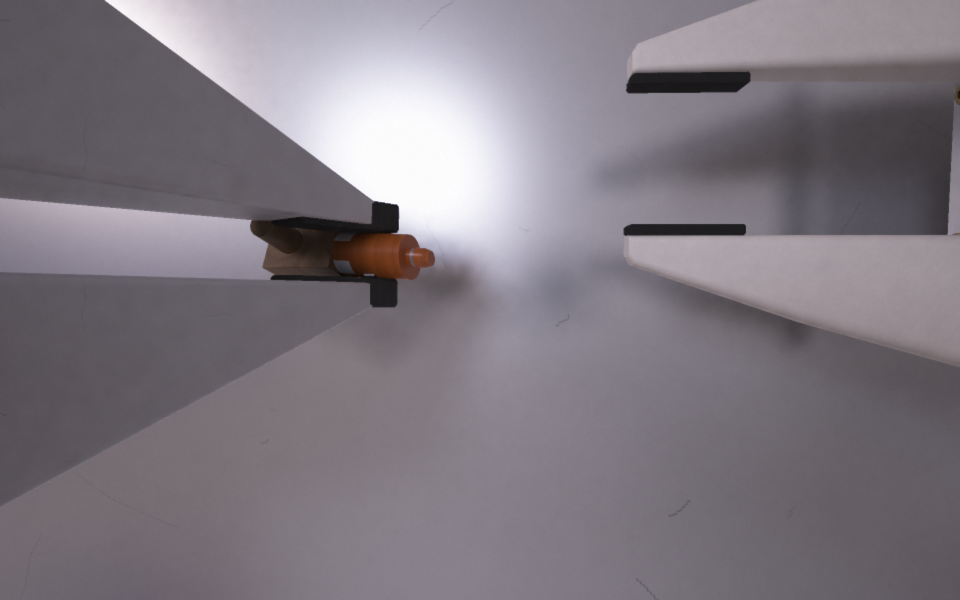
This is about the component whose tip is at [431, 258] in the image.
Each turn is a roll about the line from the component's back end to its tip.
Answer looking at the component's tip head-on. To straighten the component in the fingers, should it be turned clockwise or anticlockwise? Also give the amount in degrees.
18° anticlockwise

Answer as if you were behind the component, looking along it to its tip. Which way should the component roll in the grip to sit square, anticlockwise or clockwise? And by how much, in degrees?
18° clockwise

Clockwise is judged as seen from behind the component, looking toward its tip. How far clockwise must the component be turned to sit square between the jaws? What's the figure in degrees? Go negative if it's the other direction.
+18

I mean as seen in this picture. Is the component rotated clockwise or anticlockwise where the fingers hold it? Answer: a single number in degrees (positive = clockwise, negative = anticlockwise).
+18
